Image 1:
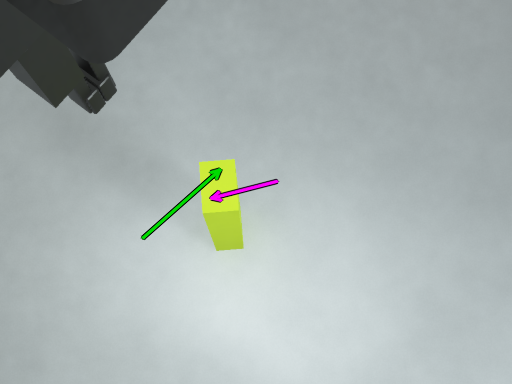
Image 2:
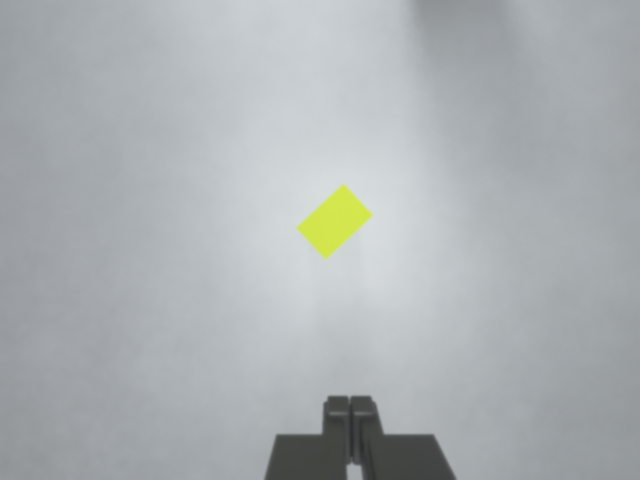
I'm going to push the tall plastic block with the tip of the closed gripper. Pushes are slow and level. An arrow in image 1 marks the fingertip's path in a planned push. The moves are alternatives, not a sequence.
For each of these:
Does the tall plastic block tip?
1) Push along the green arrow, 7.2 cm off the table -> Yes
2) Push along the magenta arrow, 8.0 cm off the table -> Yes
